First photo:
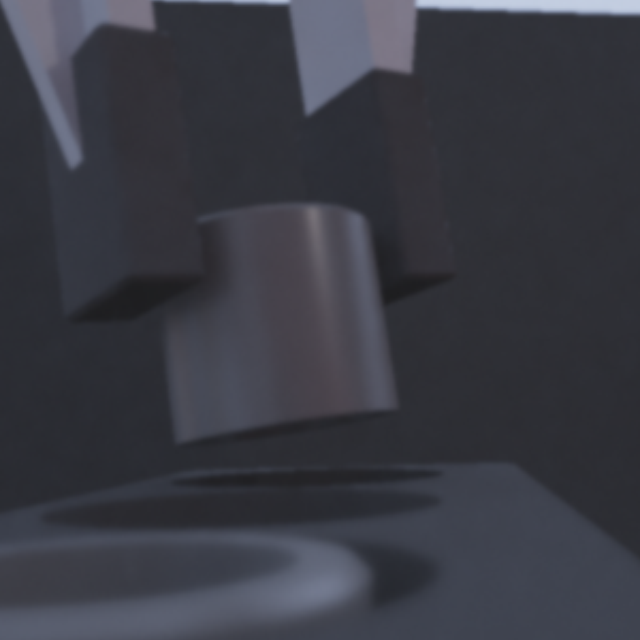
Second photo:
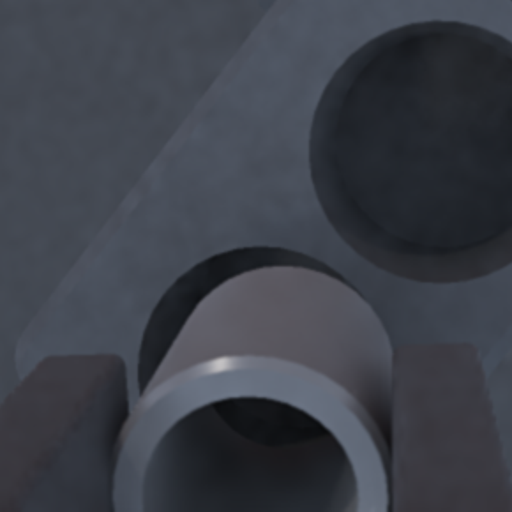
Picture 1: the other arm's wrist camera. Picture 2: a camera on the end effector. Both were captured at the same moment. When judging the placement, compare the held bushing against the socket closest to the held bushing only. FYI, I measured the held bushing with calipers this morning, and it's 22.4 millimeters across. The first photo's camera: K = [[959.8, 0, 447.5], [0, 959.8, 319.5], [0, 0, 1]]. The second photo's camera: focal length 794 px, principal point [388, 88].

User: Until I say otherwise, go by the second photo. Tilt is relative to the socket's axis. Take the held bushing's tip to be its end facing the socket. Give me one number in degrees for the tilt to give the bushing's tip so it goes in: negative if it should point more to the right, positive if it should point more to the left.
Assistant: -5°

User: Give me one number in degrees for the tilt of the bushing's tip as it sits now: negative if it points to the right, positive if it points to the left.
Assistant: +5°

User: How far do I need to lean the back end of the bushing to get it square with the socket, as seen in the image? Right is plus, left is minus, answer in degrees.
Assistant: -5°

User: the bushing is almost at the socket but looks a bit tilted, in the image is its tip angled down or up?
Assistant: its tip is angled up.

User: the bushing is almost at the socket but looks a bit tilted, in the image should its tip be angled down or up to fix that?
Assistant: its tip should be angled down.

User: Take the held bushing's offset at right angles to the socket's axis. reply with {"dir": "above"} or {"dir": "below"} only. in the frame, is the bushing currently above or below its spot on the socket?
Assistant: {"dir": "above"}

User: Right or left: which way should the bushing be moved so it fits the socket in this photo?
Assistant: left

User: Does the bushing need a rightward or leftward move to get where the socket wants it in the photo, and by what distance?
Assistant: Leftward, 3.5 mm
